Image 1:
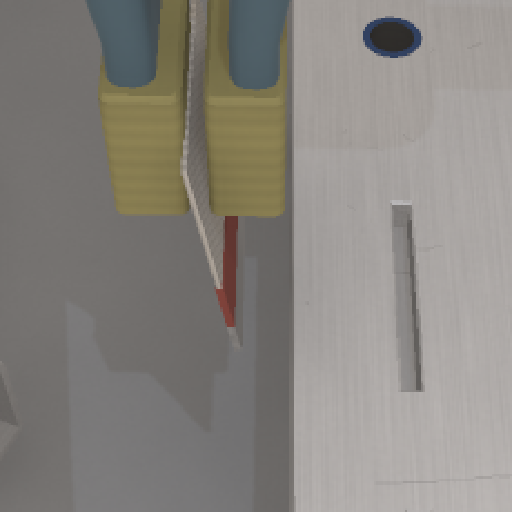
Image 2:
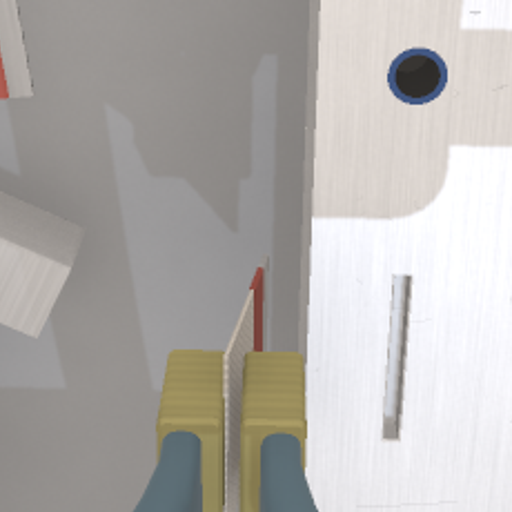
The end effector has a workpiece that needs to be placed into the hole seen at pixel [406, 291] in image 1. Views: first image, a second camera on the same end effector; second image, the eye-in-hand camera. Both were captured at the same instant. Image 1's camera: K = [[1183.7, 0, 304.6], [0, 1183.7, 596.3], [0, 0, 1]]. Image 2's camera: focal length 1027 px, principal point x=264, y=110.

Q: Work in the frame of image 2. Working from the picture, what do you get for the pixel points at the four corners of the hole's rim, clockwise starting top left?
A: x=395, y=276, x=410, y=276, x=398, y=440, x=383, y=440

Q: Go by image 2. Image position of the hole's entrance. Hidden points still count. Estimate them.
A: x=396, y=361

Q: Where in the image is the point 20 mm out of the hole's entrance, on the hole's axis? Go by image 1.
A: x=426, y=156

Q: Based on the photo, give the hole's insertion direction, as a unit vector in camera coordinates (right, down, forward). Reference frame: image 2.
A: [0.01, -0.34, 0.94]

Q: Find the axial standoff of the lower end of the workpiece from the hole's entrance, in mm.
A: 0 mm

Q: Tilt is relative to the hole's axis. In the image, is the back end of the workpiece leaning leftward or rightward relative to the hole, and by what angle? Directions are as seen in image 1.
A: Leftward, 10°

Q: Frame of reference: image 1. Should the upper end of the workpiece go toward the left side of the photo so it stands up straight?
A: No

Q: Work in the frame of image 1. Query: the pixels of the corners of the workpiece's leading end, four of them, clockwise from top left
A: x=239, y=181, x=246, y=180, x=241, y=348, x=234, y=349

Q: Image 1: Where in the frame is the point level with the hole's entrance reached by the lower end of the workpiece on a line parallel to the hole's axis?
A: x=240, y=263

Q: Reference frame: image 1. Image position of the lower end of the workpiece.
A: x=240, y=261

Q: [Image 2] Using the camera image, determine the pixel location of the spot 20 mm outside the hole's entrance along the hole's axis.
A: x=414, y=451

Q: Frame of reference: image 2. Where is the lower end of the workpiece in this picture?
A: x=264, y=336

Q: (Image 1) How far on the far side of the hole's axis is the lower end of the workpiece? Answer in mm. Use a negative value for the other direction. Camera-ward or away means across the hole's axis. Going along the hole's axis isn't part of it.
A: 3

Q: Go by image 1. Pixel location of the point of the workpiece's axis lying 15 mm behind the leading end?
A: x=212, y=160

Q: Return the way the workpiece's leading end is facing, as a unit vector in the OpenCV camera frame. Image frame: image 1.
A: [0.15, 0.46, 0.88]

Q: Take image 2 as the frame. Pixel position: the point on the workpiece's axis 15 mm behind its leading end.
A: x=243, y=397

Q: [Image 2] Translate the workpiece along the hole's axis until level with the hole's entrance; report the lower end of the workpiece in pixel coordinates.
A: x=264, y=335
